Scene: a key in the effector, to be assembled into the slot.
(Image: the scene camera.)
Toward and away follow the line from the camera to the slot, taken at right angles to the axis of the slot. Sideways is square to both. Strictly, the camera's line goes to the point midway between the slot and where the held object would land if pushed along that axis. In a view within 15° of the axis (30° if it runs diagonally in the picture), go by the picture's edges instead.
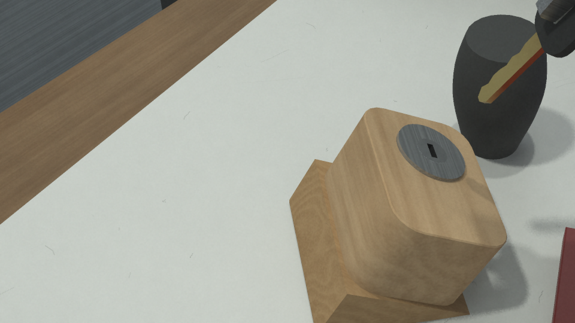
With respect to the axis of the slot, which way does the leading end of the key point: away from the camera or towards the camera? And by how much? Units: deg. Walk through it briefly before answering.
If it were straight, the key would be seen about 63° from end-on
It's seen about 59° from end-on
Its rear end leans 63 - 59 = 4° towards the camera, so its leading end points away from the camera
Answer: Away, 4 deg
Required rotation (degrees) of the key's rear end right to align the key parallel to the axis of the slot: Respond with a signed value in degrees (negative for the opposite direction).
-8
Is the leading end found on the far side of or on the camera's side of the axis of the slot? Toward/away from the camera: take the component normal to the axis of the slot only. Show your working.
Leading end at [481, 99], slot at [432, 150]
Gap along the axis ≈ 32.8 mm
Pushed straight in, it lands at [435, 161]
Its miss has a component of 6.2 px towards the camera
Scale that way ≈ 1.35 px/mm
Offset = 6.2 / 1.35 = 4.6 mm
Answer: Camera's side
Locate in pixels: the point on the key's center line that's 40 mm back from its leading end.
[554, 27]
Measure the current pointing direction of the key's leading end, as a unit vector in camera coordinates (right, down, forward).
[-0.49, 0.57, 0.66]
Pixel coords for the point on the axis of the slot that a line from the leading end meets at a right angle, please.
[476, 89]
